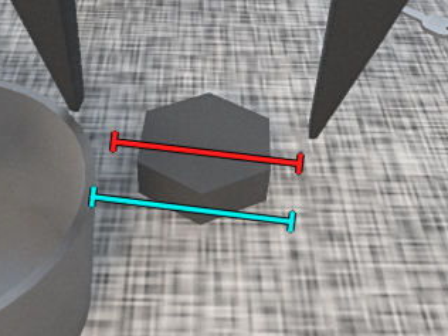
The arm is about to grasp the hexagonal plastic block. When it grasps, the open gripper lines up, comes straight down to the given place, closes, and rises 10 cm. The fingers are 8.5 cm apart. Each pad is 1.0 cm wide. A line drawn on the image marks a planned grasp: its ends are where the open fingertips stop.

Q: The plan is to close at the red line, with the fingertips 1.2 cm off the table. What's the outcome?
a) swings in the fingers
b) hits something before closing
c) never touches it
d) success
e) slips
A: d
